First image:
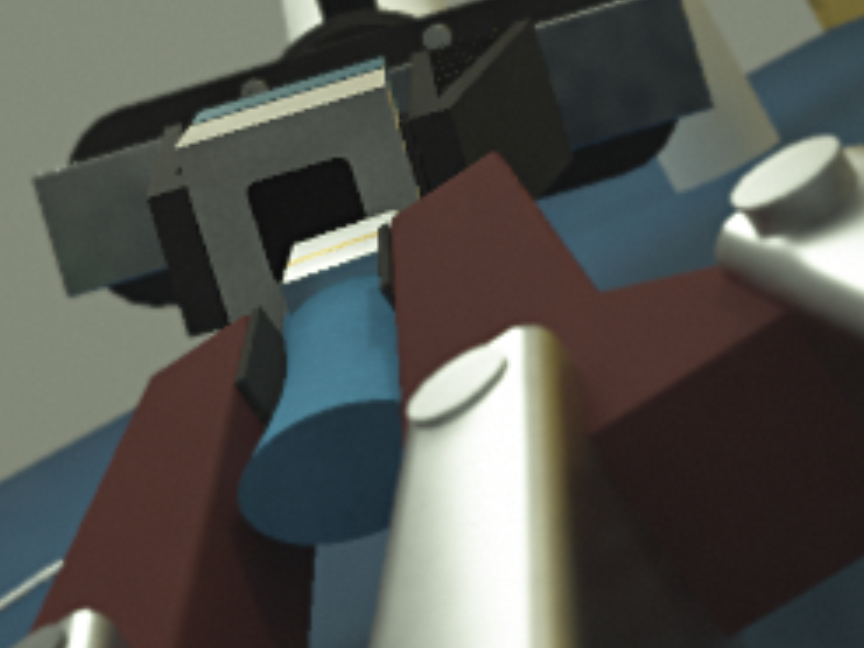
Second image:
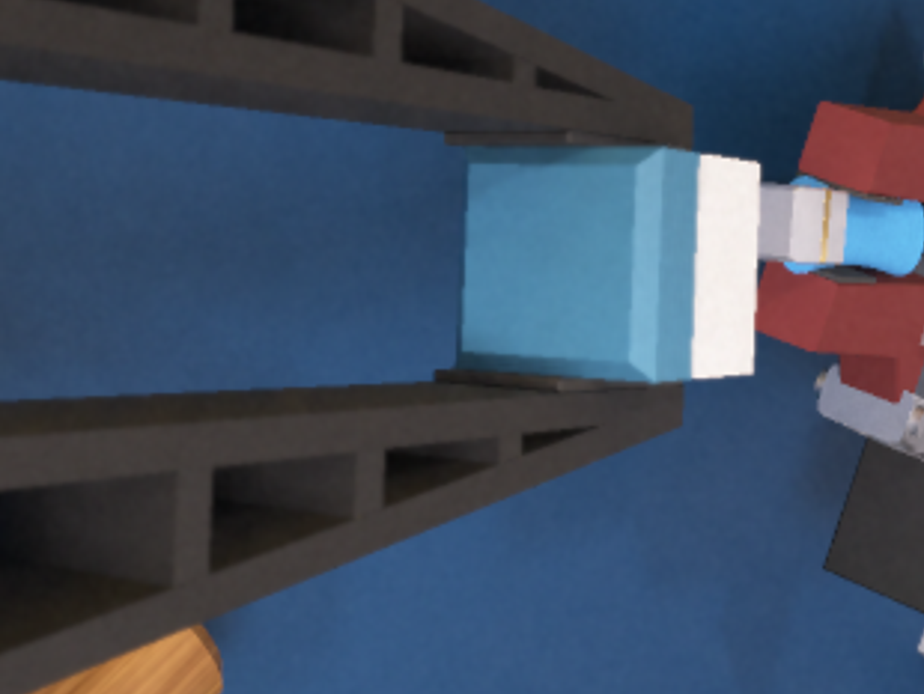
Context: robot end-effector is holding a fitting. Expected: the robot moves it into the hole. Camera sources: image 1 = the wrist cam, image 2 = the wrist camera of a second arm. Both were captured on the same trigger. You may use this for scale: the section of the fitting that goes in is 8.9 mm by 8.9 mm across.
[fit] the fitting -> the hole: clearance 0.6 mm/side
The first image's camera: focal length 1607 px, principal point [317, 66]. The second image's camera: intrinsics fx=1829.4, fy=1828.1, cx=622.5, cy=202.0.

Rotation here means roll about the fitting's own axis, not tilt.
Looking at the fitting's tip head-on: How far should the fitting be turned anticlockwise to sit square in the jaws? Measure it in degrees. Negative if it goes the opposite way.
-14

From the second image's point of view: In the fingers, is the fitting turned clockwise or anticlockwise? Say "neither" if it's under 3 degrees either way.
Anticlockwise
